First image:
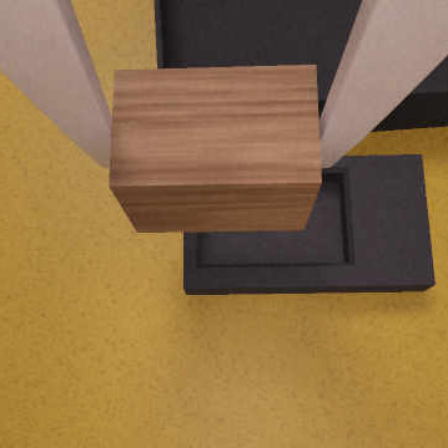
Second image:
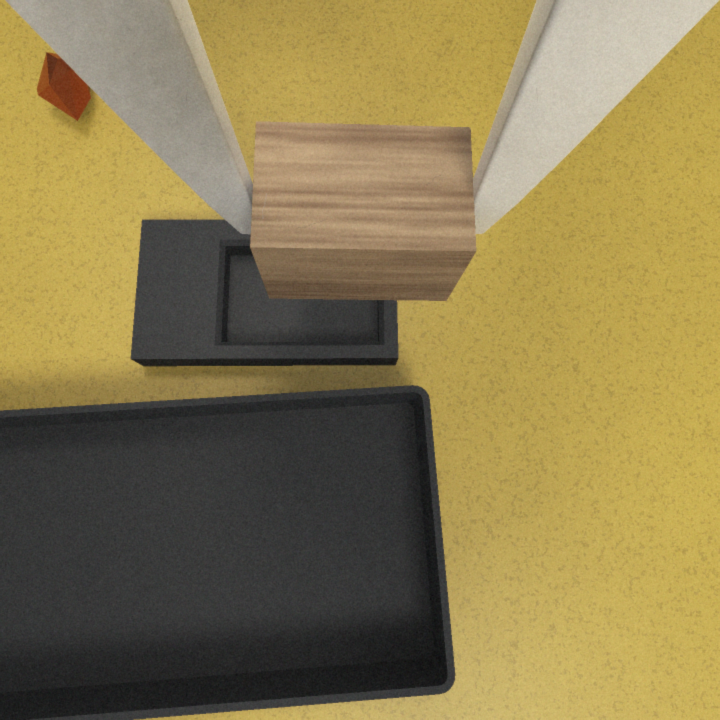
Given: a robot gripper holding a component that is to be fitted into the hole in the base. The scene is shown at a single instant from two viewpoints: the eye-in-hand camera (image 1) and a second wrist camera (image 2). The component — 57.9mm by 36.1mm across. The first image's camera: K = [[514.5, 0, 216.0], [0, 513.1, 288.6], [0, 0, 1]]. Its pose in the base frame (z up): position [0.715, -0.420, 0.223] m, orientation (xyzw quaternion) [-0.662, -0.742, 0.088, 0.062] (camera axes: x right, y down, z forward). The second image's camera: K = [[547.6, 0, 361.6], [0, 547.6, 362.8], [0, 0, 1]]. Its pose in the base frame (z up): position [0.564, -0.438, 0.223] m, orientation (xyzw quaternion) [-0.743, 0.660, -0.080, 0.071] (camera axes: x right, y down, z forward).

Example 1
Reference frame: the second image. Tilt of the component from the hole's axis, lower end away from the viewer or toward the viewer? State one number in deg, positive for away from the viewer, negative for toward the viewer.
0
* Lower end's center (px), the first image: (219,183)
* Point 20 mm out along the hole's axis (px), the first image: (278,198)
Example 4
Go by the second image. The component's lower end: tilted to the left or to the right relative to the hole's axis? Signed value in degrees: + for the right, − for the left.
-1
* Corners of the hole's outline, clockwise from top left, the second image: (224,244), (377,244), (379,340), (220,340)
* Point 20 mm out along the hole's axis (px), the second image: (296,272)
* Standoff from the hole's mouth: 38.5 mm
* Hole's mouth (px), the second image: (300,291)
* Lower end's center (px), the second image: (358,248)
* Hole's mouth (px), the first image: (273,216)
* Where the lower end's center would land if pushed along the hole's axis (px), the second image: (356,288)
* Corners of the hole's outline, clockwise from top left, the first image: (200,173), (344,170), (350,261), (201,263)
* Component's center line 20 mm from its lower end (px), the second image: (361,220)
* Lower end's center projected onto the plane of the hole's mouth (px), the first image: (221,220)
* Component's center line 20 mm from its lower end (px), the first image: (217,157)
